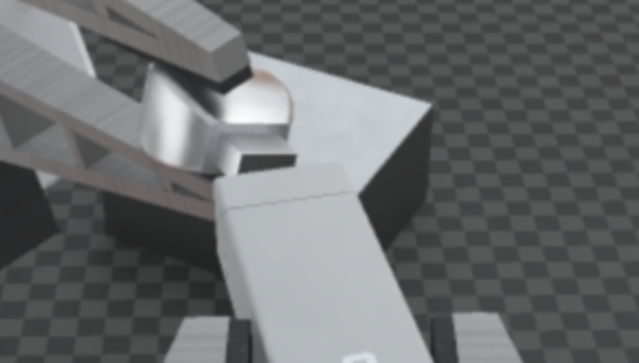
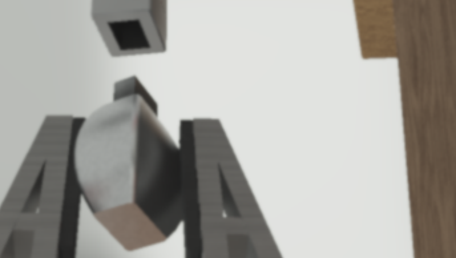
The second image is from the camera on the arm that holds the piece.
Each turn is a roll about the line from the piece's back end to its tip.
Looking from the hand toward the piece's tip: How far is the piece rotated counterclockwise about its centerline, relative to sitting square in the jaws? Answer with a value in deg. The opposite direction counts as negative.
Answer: 29.8
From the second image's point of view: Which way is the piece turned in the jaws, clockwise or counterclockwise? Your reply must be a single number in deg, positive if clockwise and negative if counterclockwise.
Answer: -29.8
